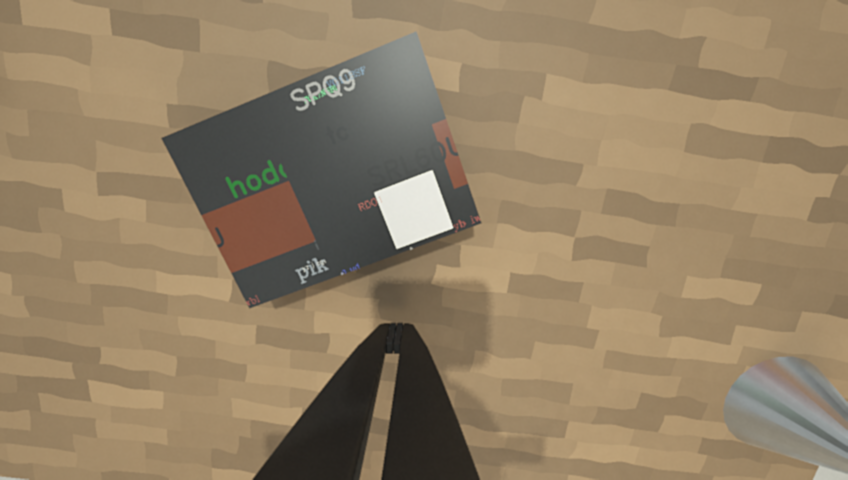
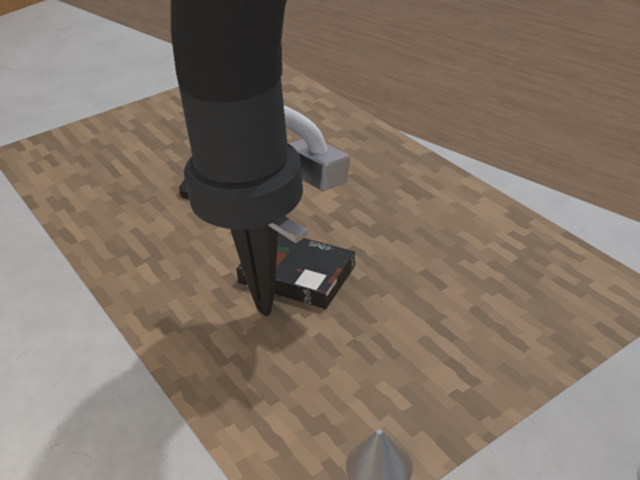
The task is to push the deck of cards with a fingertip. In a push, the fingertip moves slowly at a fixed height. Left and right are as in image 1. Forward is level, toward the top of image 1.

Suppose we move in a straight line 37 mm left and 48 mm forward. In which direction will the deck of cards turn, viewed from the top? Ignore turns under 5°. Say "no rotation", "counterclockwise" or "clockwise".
clockwise

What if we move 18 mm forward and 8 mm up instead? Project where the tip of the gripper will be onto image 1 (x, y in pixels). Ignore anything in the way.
[394, 291]
